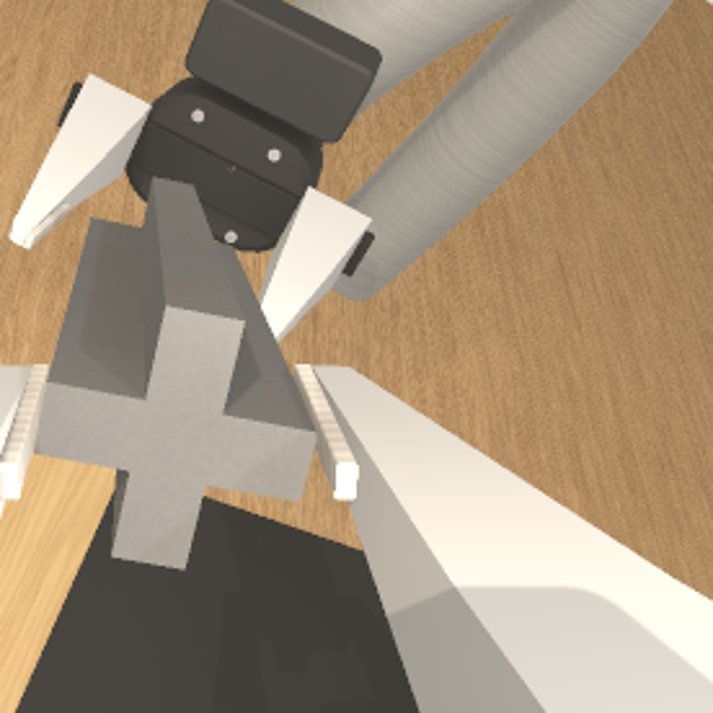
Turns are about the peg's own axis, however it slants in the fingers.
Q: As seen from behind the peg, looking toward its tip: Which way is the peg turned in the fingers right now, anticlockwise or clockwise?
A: clockwise

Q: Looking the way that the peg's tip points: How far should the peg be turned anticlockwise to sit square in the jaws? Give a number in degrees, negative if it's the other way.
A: 12

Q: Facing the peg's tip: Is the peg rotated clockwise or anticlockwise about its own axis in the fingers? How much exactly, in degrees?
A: 12° anticlockwise

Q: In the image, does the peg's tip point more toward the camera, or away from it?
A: away

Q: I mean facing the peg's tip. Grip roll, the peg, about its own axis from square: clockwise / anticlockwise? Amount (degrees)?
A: 12° anticlockwise
